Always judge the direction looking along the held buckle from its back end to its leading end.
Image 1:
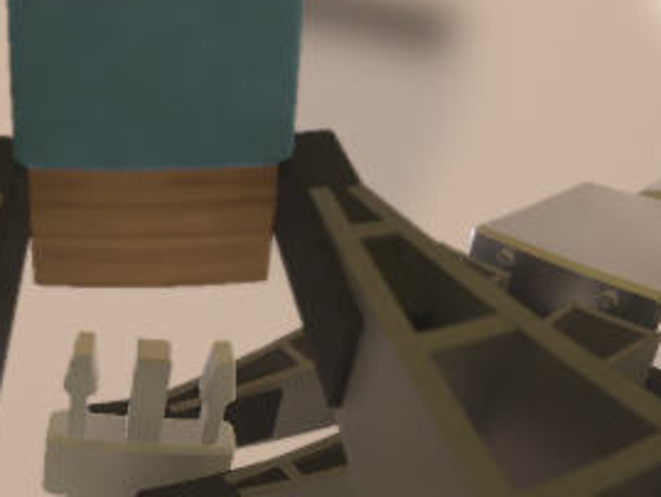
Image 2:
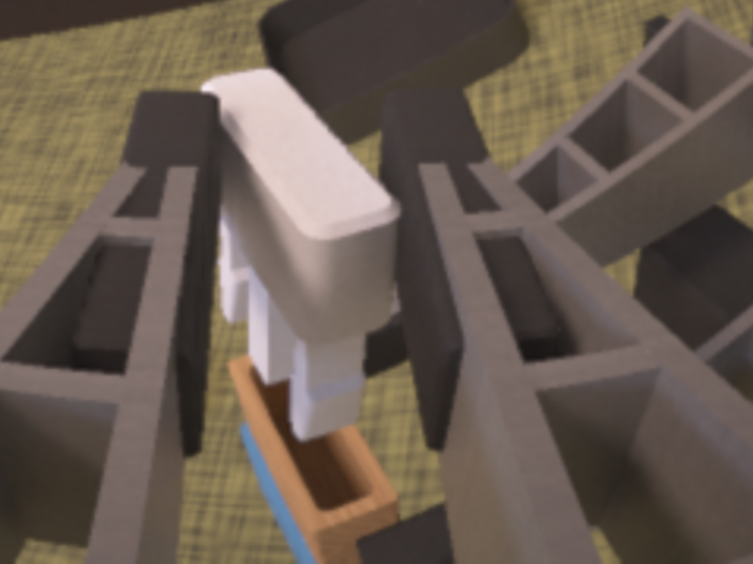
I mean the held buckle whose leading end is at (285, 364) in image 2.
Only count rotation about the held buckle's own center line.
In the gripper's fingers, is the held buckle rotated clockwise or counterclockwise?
Counterclockwise
